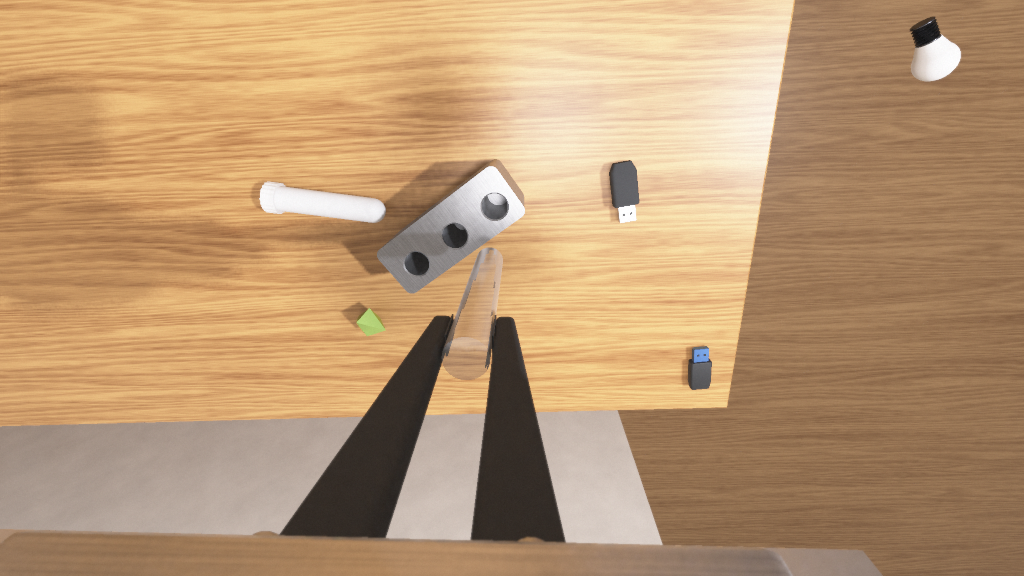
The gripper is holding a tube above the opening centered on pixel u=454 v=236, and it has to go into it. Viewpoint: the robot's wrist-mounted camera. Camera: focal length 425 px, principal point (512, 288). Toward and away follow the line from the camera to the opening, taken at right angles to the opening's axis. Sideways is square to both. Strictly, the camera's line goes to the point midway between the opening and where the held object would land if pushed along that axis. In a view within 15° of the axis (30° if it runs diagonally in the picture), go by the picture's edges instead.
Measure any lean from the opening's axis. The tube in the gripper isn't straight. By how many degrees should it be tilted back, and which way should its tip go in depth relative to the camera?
2°, tip toward the camera
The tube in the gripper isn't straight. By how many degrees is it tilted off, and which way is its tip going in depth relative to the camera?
2°, tip away from the camera
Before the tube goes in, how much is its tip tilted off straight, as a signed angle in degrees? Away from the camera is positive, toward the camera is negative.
+2°
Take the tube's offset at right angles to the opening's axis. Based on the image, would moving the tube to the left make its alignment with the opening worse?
No
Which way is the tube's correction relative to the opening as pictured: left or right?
Left
